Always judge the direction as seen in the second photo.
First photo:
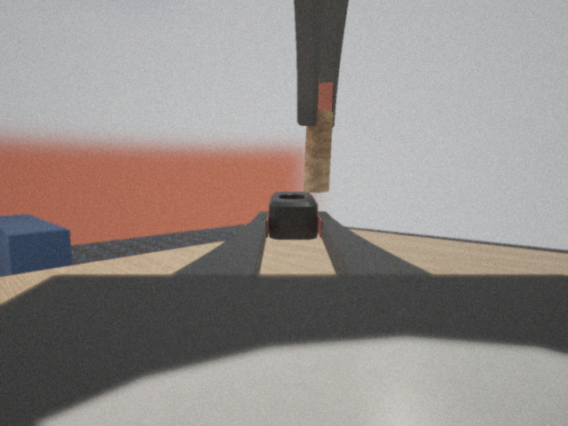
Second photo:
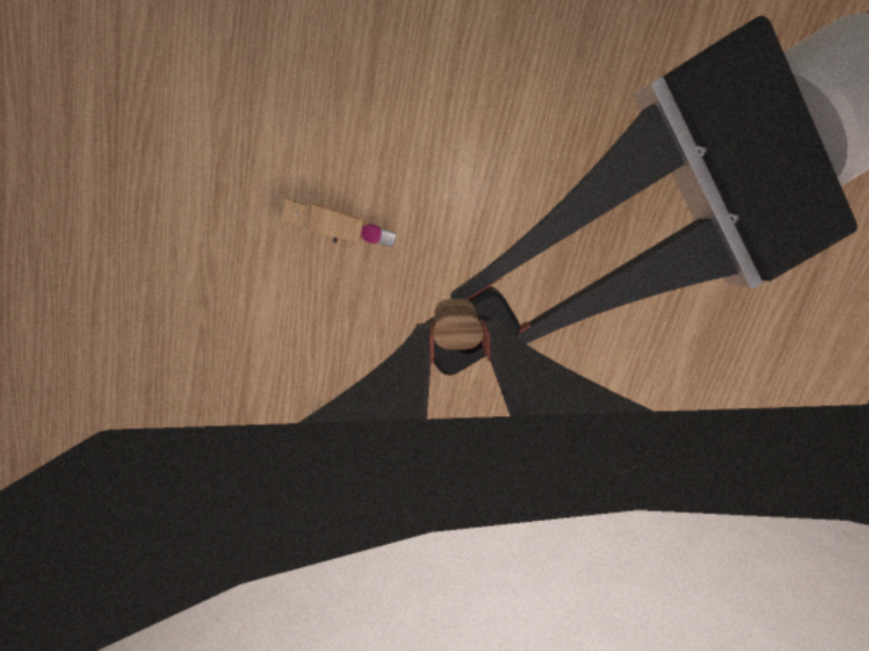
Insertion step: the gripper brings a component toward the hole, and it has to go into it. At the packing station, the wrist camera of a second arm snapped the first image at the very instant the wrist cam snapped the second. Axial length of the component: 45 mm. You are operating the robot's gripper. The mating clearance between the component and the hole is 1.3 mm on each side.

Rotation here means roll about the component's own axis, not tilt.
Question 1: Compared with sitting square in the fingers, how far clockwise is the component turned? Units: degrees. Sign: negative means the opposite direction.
0
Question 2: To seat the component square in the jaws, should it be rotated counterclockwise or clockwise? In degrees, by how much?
0 degrees
